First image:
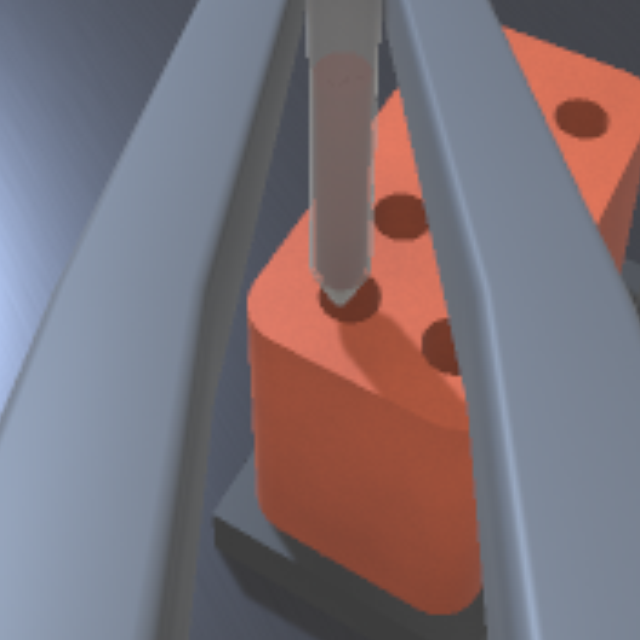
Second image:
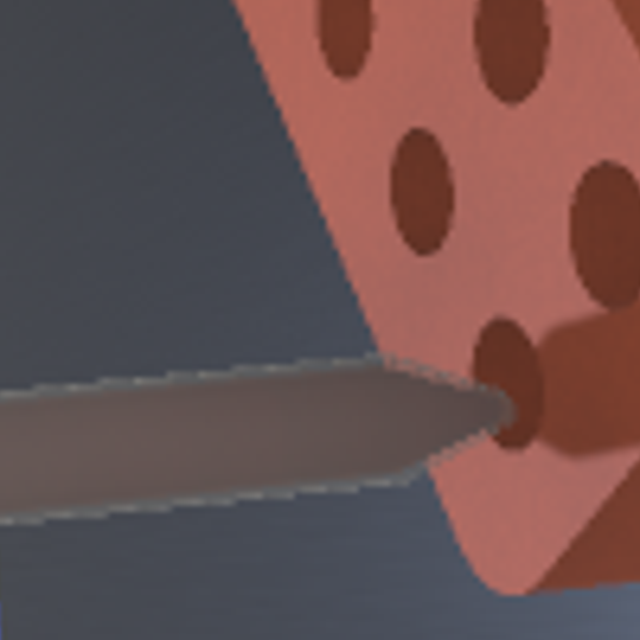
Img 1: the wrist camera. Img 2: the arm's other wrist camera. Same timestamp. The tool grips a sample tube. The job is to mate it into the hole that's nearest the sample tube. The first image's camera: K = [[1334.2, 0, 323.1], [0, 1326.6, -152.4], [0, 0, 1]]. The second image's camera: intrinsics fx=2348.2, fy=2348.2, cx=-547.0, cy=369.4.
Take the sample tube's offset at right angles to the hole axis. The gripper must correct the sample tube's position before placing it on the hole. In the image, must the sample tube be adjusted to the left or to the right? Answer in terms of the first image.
To the right
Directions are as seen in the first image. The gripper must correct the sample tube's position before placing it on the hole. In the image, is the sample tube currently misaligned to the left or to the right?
To the left
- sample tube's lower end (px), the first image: (340, 298)
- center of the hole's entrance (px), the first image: (350, 295)
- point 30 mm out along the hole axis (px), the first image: (352, 161)
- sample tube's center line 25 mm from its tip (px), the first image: (341, 188)
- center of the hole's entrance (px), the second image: (506, 384)
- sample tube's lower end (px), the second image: (506, 407)
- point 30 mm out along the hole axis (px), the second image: (91, 425)
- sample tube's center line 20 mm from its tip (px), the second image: (231, 435)
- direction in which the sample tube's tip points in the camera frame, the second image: [0.99, -0.09, 0.08]
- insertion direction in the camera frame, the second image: [0.99, -0.09, 0.08]
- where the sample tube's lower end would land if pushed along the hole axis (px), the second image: (508, 407)
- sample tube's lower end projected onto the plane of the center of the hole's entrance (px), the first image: (340, 299)
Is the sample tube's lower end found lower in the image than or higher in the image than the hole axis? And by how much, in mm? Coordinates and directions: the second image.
2 mm lower
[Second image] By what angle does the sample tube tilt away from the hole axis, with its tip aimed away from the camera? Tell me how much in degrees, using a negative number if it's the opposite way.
0
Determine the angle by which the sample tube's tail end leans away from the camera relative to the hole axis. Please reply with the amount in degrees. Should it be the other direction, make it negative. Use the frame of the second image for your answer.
0
